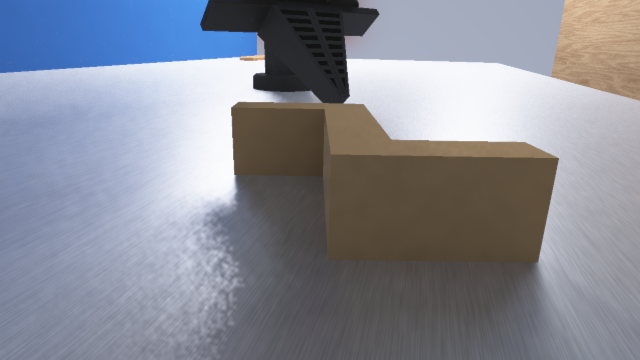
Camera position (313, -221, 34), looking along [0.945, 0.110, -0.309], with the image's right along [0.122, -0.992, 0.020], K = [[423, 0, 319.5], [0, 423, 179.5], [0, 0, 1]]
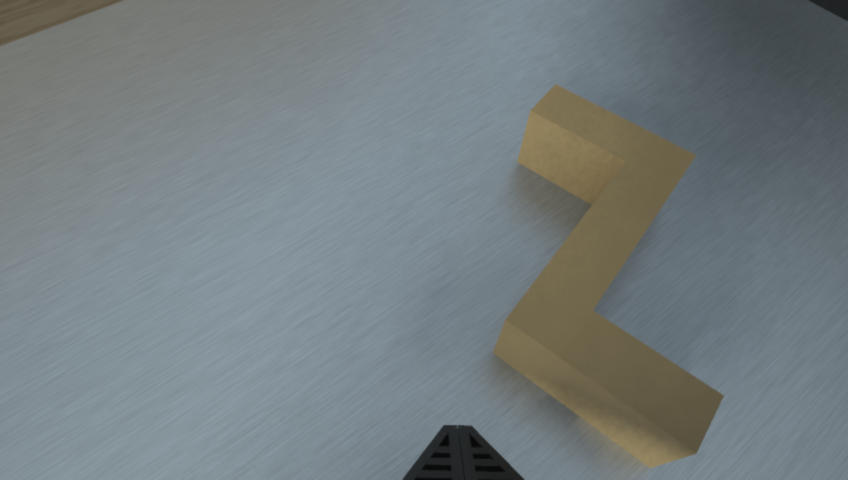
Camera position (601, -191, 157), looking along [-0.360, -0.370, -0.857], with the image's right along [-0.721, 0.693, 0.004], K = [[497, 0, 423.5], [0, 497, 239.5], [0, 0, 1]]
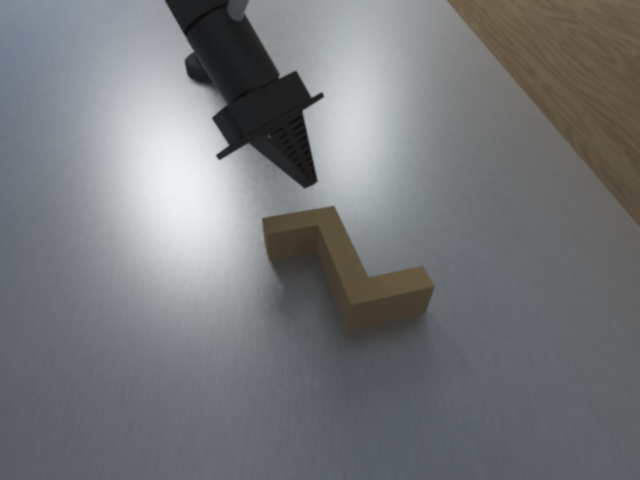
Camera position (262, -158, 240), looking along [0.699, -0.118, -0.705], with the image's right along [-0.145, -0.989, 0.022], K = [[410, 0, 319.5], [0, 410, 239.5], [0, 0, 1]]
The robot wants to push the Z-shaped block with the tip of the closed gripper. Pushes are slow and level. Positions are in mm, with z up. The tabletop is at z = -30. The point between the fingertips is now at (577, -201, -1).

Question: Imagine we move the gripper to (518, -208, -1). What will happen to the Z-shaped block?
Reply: It slides along with almost no turn.
